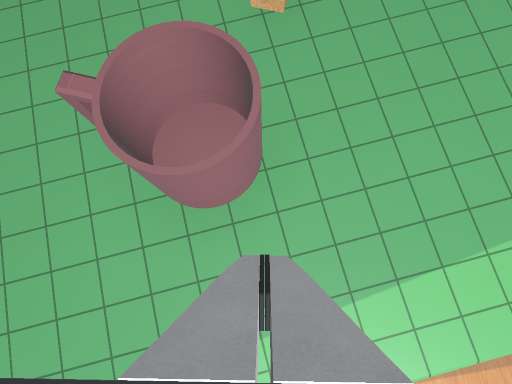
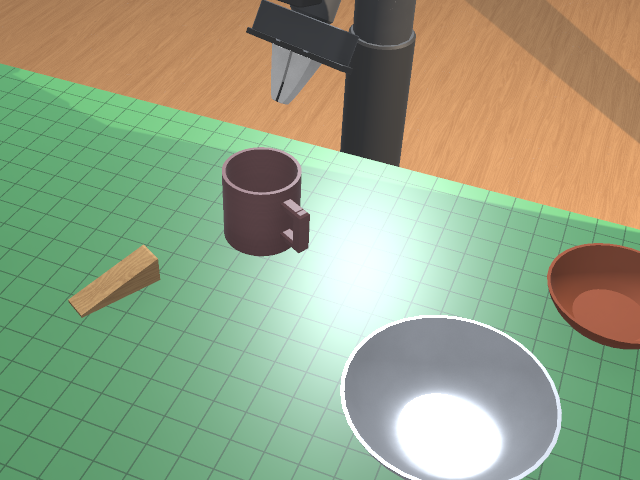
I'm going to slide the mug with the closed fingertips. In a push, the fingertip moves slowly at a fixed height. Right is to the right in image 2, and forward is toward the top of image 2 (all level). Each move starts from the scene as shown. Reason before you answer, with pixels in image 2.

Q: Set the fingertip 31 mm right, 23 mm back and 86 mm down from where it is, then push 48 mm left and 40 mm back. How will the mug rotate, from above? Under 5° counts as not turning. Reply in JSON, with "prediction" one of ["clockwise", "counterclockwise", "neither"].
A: Center of mass: (265, 209)
Path: (307, 186) to (259, 208)
Looking along the push, its line passes 24 mm right of the center of mass.
Pushing on the right turns it counterclockwise.
Answer: {"prediction": "counterclockwise"}

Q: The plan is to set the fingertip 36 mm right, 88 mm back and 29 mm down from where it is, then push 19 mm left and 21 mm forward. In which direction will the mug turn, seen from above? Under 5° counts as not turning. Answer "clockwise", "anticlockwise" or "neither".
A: Center of mass: (265, 209)
Path: (314, 180) to (295, 166)
Looking along the push, its line passes 35 mm right of the center of mass.
Pushing on the right turns it counterclockwise.
Answer: anticlockwise
